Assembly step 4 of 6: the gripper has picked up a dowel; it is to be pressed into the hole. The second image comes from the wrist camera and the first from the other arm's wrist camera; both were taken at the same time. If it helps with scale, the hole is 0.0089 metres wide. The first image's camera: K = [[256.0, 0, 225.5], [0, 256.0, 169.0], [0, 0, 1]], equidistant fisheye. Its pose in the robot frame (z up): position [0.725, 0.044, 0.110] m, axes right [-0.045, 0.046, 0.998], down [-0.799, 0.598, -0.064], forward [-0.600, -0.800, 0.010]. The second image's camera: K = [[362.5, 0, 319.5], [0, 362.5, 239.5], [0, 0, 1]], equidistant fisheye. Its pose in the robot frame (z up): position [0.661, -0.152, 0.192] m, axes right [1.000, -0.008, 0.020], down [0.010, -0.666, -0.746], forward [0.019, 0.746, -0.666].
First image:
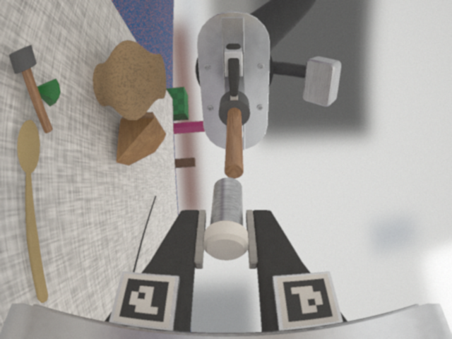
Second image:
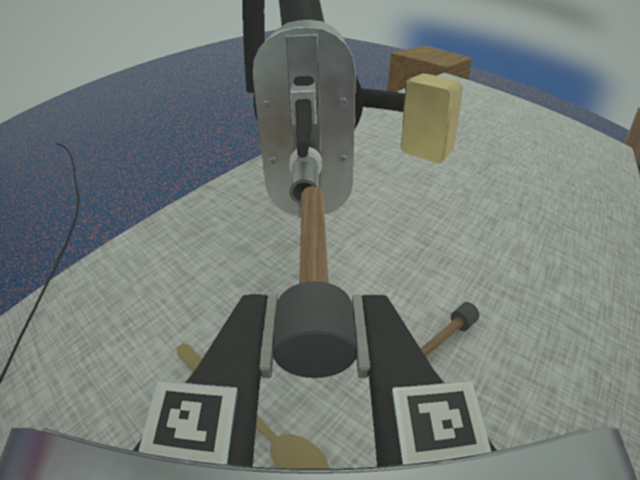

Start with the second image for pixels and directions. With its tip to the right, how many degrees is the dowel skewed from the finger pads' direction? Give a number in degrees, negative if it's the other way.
-1
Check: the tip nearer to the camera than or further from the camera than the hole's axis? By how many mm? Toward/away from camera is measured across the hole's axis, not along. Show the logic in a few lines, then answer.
The second image: tip at [312, 195], hole at [304, 192]
The first image: tip at [233, 171], hole at [227, 188]
Let g be the gap along the axis, d the offset away from the second image's camera, and s the offset to the right in the second image
s ≈ 3.3 mm
In the second image it looks 1.0 mm out along the axis: 0.5 g + 0.87 d - 0.02 s = 1.0
In the first image it looks 7.0 mm out along the axis: 0.66 g - 0.07 d + 0.75 s = 7.0
Solving: g = 6.6 mm, d = -2.6 mm
Answer: nearer, 2.6 mm
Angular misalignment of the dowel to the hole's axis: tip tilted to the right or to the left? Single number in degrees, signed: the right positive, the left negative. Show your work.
Tip at [312, 195]
50 mm back along its center line: [314, 291]
If it were straight, that would be at [311, 291]
The difference has a component of 2.9 px to the right
At about 3.77 px/mm, that's 2.9 / 3.77 = 0.8 mm
Its tail end leans asin(0.8 / 50) = 1° that way, so its tip points to the left
Answer: -1
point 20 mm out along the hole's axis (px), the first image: [229, 160]
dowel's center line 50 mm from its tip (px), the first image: [234, 118]
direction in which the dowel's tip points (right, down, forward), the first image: [-0.03, 0.61, -0.79]
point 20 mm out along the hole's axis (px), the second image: [302, 220]
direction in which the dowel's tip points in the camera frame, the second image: [-0.02, -0.61, 0.79]
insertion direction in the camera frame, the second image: [-0.01, -0.61, 0.79]
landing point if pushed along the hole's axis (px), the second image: [312, 186]
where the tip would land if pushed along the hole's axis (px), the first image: [233, 182]
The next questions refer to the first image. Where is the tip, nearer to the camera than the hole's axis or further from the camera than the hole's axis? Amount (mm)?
nearer, 3.5 mm
